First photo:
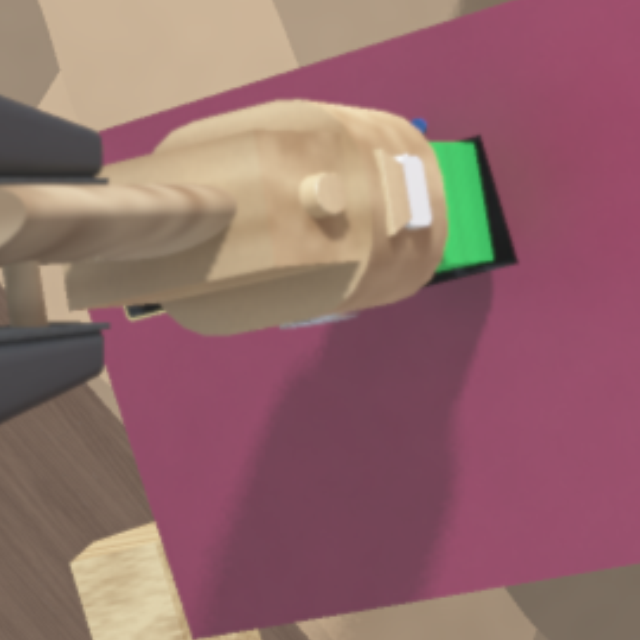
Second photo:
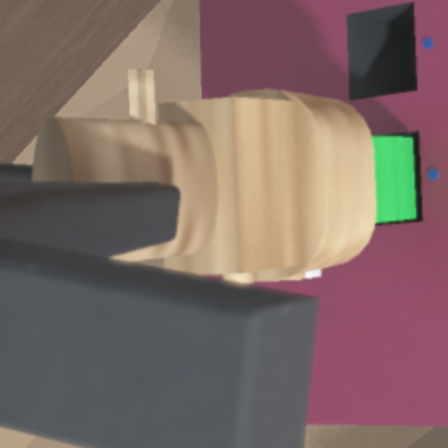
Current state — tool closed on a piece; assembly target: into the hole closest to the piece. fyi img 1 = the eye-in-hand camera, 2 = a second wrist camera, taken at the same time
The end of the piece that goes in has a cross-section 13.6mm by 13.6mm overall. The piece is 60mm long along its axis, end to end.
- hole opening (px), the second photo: (386, 179)
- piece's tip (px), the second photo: (381, 179)
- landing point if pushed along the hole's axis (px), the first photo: (445, 209)
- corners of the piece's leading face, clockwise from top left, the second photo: (346, 143), (412, 139), (416, 216), (350, 218)
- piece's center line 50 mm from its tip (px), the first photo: (51, 225)
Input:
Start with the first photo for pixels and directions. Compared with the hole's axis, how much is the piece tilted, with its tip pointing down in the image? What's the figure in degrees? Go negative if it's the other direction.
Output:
8
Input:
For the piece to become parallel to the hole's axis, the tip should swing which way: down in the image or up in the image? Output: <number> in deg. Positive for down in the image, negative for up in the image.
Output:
-8
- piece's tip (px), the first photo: (435, 212)
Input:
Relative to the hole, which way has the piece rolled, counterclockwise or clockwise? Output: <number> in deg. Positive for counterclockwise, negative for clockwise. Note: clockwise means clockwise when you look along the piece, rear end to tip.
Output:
-2
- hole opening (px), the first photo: (445, 213)
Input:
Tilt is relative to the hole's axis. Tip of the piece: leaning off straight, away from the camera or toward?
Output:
Away
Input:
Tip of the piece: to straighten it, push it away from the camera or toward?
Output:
Toward
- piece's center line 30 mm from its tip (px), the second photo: (249, 185)
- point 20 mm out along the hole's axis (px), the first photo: (320, 247)
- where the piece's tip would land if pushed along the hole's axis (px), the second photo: (388, 179)
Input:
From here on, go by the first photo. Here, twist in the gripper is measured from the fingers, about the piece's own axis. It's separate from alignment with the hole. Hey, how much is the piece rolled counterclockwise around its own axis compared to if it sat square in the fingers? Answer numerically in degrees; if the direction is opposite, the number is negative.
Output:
10
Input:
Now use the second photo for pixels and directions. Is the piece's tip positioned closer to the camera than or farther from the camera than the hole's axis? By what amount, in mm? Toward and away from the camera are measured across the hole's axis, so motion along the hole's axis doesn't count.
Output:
closer, 0.5 mm
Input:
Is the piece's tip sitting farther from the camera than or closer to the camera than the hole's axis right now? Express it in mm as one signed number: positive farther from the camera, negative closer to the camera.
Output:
-0.5
